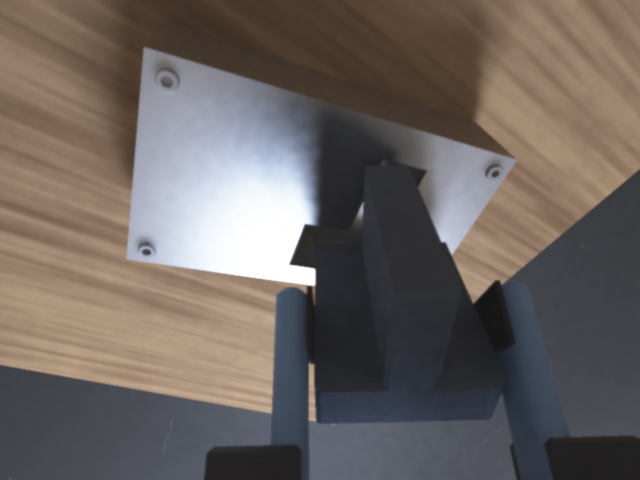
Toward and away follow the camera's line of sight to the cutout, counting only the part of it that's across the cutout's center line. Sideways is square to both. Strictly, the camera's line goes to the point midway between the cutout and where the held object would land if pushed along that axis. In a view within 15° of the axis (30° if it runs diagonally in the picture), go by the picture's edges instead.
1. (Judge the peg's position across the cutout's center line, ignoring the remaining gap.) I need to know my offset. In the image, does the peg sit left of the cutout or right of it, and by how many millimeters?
Right of it, 2 mm
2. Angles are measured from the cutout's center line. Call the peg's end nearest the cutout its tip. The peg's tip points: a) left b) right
b
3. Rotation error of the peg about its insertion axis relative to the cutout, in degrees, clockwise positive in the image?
-20
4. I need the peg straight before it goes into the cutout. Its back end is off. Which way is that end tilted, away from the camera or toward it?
Toward the camera.
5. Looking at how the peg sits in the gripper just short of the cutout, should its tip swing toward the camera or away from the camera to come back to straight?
Its tip should swing 7° toward the camera.
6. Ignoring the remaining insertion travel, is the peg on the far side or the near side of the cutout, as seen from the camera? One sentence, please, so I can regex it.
It is on the near side.
